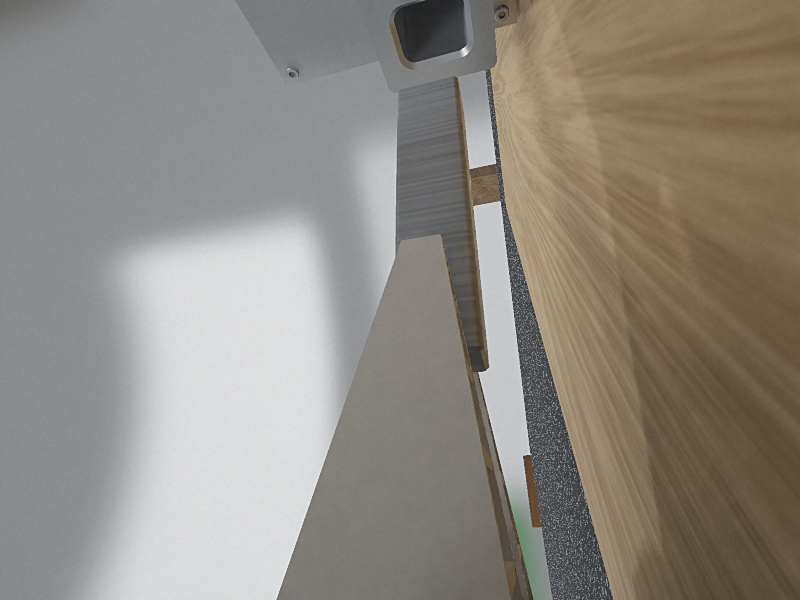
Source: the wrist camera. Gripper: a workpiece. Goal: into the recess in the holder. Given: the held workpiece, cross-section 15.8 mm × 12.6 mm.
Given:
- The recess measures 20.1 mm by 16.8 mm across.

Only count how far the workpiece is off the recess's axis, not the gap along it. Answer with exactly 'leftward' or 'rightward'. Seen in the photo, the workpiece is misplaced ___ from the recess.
leftward

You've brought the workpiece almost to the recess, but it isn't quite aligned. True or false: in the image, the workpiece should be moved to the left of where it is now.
False

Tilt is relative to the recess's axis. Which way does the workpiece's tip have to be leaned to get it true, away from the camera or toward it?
Toward
